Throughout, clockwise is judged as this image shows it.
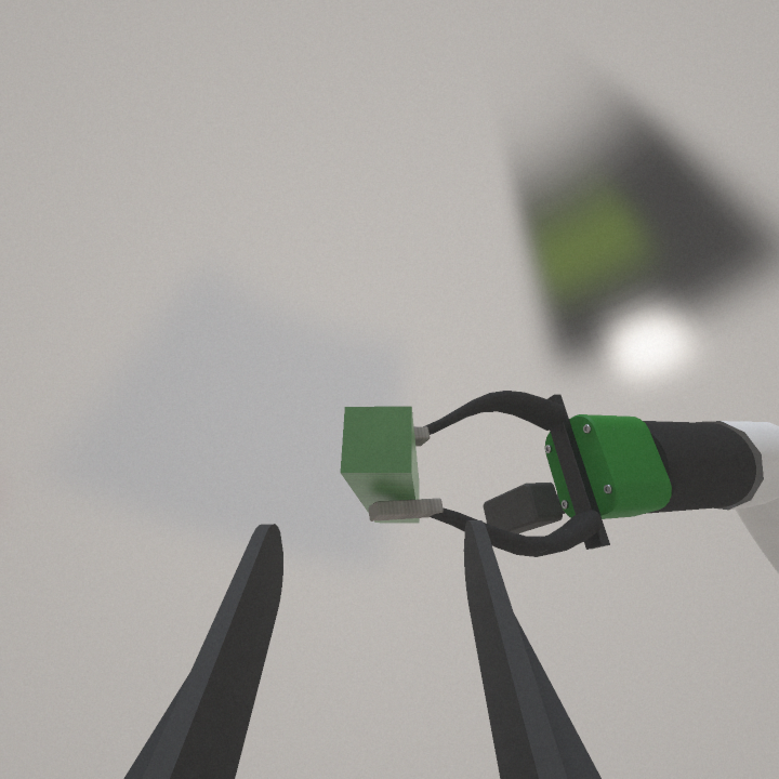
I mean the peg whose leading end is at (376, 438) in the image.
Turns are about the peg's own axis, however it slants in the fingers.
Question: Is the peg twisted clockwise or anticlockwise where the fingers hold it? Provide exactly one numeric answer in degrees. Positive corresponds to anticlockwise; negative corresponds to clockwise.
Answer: -9

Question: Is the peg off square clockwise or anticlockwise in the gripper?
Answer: clockwise
